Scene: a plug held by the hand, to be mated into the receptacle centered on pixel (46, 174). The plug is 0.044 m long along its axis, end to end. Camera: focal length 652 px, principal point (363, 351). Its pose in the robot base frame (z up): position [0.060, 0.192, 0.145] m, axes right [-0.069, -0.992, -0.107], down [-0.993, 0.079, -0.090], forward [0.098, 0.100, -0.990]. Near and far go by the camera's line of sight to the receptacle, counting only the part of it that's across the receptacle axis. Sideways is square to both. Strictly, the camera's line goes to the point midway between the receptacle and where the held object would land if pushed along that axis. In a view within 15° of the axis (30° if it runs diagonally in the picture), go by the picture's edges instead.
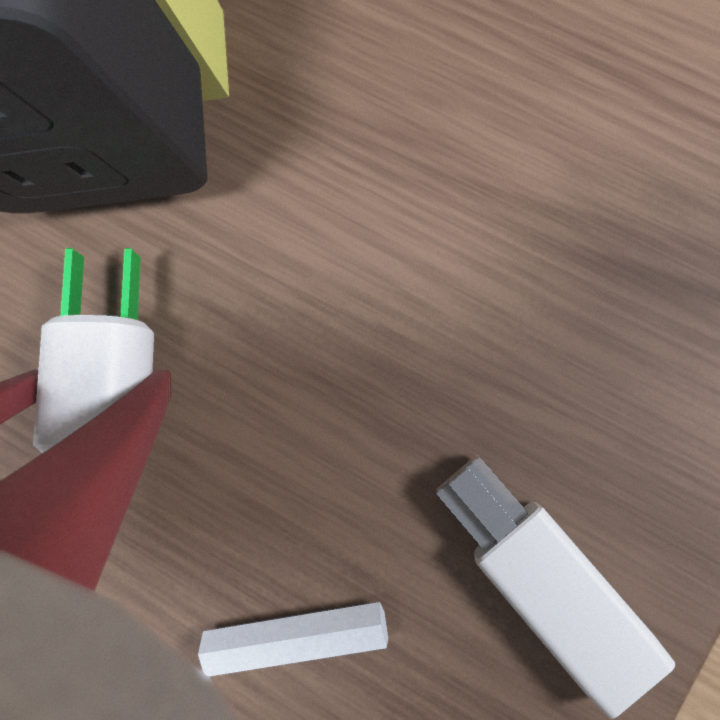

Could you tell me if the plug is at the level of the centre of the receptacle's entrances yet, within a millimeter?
no
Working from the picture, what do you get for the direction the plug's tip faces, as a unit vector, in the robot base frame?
[1.00, -0.06, -0.06]
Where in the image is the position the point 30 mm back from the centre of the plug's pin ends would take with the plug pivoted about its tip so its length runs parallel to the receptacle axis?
(110, 386)
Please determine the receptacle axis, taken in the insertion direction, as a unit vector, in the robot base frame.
[1.00, 0.02, 0.00]
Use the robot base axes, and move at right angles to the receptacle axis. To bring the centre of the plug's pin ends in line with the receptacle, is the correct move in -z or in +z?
+z
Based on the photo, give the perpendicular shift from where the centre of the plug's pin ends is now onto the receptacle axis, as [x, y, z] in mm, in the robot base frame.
[0.0, 1.9, 17.8]
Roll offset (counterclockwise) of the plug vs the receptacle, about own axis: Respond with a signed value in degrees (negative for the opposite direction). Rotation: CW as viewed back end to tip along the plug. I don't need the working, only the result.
-7
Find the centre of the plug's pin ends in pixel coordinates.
(104, 251)
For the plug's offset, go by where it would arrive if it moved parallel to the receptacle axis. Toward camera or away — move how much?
15 mm toward the camera.
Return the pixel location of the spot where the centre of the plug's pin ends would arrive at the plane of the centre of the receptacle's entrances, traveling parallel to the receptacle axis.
(101, 202)
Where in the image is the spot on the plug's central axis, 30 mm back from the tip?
(95, 386)
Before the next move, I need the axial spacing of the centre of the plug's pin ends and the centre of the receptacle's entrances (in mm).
11 mm
